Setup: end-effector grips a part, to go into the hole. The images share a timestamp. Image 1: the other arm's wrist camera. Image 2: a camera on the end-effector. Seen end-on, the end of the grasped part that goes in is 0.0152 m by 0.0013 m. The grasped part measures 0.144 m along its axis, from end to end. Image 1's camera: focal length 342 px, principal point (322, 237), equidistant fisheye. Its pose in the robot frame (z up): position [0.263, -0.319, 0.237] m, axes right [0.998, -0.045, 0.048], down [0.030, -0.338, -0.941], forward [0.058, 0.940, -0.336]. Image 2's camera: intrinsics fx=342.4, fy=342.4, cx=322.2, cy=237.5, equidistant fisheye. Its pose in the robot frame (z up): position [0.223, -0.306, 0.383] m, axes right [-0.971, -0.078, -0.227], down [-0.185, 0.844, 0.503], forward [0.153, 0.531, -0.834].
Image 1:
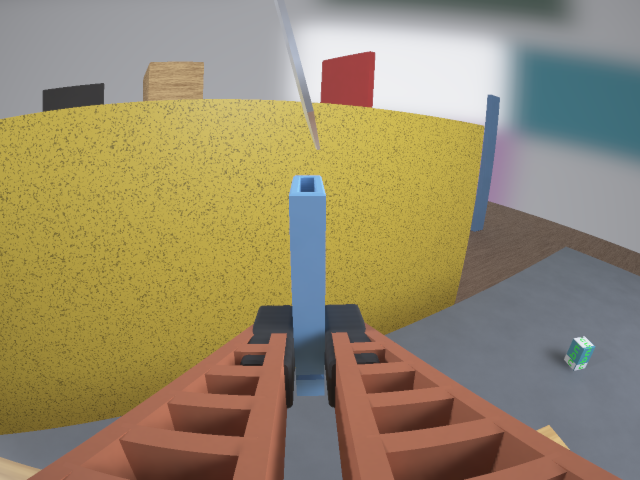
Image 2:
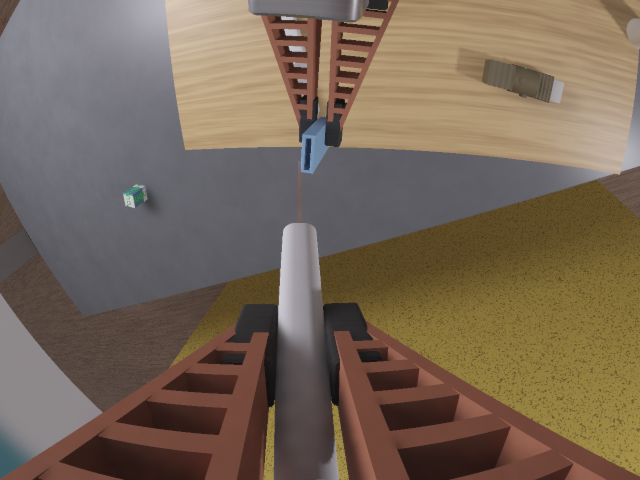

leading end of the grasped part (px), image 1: (317, 149)
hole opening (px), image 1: (307, 183)
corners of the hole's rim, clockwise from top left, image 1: (300, 176), (313, 176), (315, 191), (298, 191)
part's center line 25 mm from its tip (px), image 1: (289, 39)
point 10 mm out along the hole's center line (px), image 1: (307, 133)
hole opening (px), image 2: (307, 154)
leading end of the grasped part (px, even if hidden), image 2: (299, 170)
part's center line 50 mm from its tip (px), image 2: (299, 221)
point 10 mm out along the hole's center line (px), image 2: (302, 160)
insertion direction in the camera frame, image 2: [0.18, -0.51, 0.84]
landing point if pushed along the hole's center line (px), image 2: (302, 165)
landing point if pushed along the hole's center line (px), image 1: (317, 177)
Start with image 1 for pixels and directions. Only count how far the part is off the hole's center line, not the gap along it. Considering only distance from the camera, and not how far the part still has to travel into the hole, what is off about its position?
It is too far from the camera
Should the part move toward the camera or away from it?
toward
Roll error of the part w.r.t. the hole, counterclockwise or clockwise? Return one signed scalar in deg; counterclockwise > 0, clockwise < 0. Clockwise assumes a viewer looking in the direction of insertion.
2
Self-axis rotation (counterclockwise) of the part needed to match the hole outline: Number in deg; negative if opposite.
-2
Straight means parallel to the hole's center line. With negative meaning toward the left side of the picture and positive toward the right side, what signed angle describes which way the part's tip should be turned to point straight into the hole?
-14°
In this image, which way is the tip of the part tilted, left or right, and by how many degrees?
Right, 14 degrees
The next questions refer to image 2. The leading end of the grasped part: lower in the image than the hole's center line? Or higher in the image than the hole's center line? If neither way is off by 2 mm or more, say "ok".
lower
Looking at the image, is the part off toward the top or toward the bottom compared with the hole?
It's off toward the bottom of the image.
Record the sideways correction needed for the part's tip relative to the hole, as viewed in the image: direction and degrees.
Right, 14°
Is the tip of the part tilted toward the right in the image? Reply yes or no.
no
